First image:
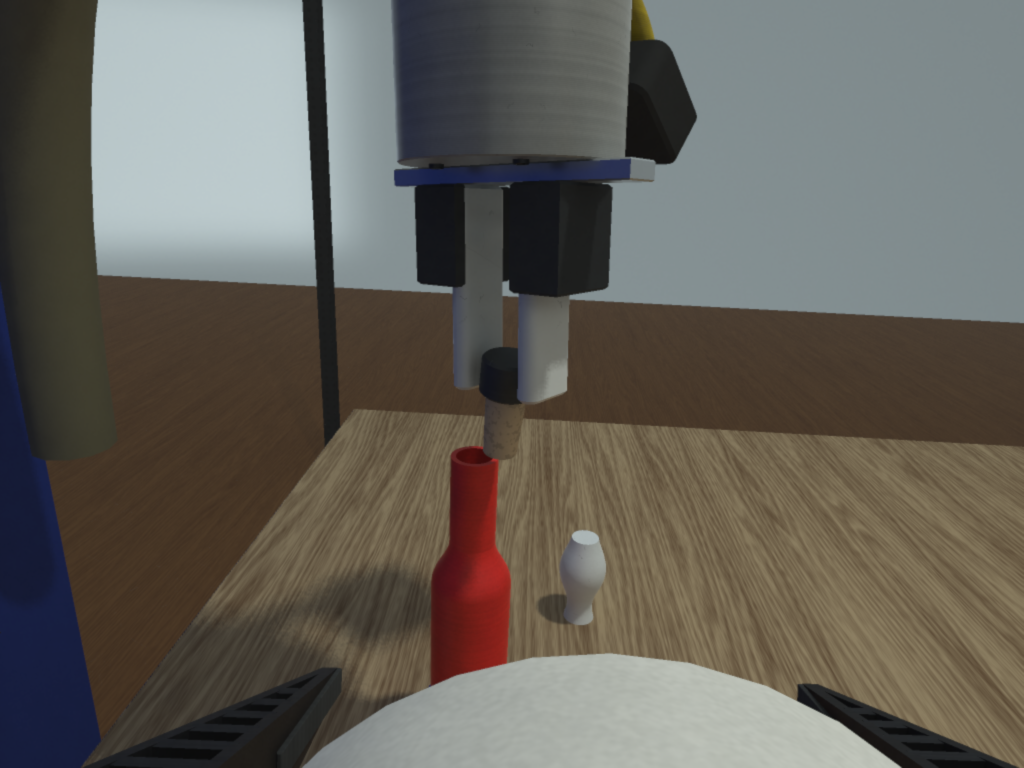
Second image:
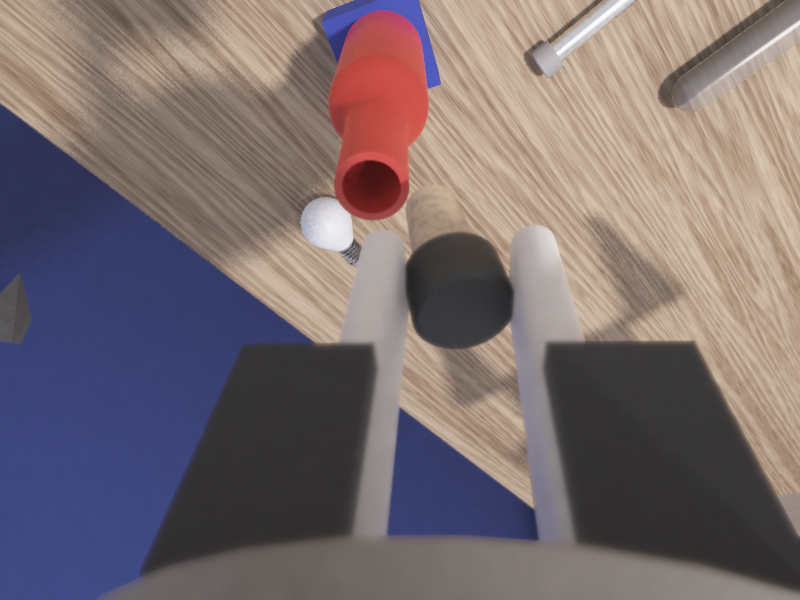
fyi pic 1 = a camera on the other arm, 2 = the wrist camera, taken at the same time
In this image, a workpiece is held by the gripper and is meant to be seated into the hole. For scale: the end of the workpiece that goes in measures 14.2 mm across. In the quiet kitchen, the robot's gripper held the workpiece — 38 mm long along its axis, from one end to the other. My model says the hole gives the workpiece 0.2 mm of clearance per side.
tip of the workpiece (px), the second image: (431, 207)
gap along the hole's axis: 7.5 mm
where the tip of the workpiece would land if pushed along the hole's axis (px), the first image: (499, 469)
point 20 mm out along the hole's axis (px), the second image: (367, 230)
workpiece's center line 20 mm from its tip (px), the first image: (505, 402)

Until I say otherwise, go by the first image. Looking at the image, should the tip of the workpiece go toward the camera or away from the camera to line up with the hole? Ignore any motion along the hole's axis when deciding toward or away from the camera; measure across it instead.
away

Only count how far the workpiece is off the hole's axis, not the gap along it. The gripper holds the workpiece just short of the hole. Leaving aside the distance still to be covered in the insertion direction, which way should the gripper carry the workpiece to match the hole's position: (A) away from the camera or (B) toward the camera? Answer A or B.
A
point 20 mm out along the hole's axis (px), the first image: (476, 407)
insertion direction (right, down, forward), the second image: [0.00, -0.63, 0.77]

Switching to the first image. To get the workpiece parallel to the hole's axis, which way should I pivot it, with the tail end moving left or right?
left

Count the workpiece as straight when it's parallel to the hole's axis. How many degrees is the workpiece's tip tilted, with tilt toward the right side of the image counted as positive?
-4°
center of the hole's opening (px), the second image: (371, 187)
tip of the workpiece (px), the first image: (499, 450)
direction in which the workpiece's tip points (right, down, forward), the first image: [-0.11, 0.90, 0.42]
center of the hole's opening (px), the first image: (474, 455)

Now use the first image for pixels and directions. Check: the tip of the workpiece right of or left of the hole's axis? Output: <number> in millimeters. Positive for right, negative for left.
9.4

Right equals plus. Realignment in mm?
-9.4 mm

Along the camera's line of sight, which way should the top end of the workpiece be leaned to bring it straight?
Away from the camera
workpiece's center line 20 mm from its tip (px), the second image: (447, 258)
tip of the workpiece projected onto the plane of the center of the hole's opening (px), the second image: (429, 192)
